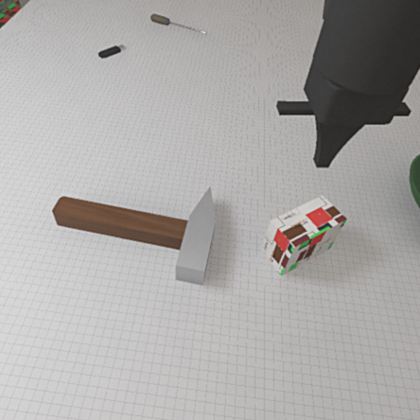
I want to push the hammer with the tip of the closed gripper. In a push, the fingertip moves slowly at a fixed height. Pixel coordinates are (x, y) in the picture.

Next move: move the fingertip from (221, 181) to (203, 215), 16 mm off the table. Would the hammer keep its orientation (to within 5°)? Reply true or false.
false
